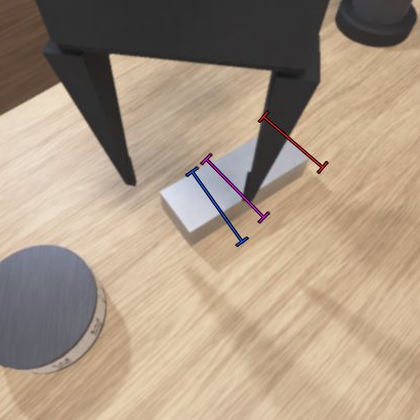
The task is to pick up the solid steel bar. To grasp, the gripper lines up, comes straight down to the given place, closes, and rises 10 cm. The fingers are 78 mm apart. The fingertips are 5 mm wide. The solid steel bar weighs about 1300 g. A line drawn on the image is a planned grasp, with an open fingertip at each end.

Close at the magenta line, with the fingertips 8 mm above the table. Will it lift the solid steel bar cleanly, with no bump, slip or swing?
Yes
